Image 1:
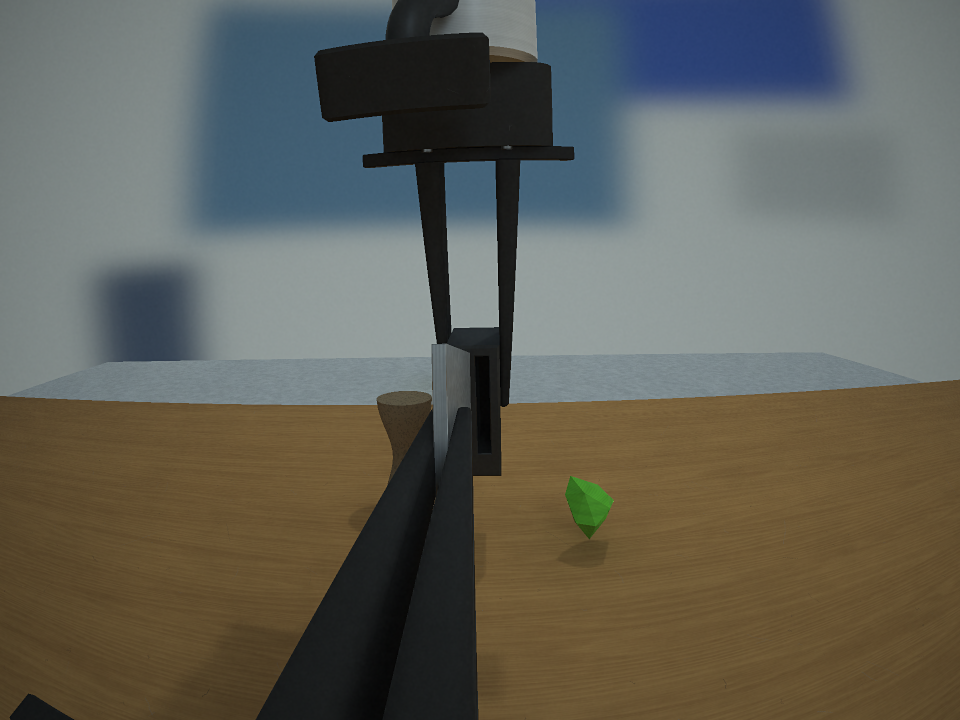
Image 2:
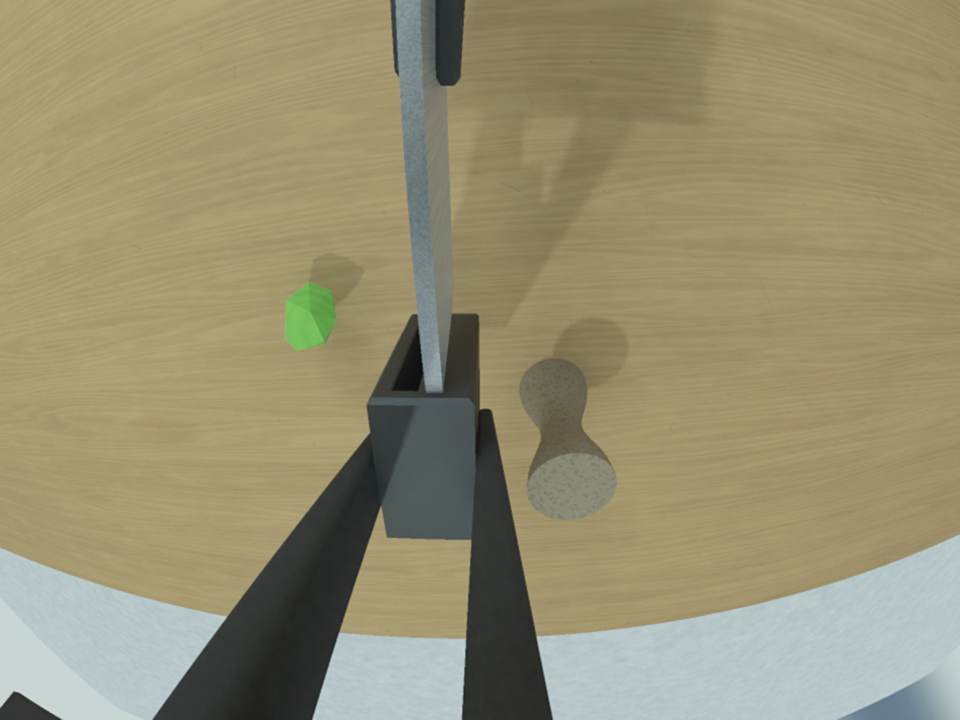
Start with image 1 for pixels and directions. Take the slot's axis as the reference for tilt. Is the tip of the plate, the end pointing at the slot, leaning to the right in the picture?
Yes
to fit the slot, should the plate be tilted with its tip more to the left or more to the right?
left
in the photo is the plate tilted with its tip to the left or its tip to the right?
right
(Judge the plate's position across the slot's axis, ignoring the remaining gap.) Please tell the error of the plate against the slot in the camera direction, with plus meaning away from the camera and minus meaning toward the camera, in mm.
-3 mm
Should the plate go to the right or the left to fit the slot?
It should go to the right.
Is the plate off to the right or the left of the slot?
It's off to the left.
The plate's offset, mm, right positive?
-8 mm
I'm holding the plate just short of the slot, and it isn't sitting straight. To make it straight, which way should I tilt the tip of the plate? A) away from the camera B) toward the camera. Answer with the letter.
B
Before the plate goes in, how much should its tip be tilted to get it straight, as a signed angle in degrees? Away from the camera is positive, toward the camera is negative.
-16°
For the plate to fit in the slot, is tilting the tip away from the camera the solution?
No
